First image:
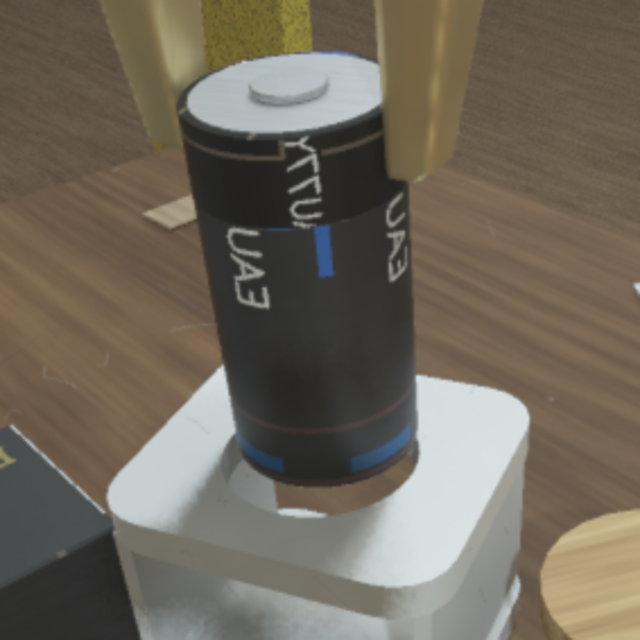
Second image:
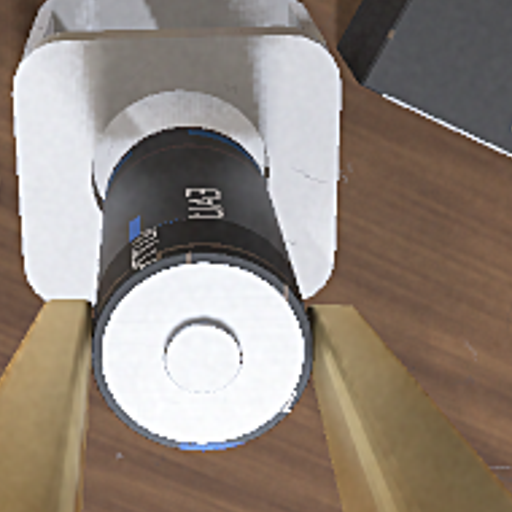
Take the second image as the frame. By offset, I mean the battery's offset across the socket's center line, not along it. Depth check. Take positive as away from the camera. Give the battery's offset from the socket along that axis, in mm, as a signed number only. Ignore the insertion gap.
+5.9

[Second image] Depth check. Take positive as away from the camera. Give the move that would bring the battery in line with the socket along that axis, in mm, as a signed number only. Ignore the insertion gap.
-5.9

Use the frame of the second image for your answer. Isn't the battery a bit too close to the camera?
No

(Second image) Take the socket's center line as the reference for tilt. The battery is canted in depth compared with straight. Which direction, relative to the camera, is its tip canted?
Away from the camera

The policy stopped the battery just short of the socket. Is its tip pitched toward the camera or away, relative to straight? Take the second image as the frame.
Its tip is pitched away from the camera.

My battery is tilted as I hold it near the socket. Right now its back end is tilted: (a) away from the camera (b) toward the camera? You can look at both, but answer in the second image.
b

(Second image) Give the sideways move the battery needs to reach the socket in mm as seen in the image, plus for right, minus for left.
-0.7 mm
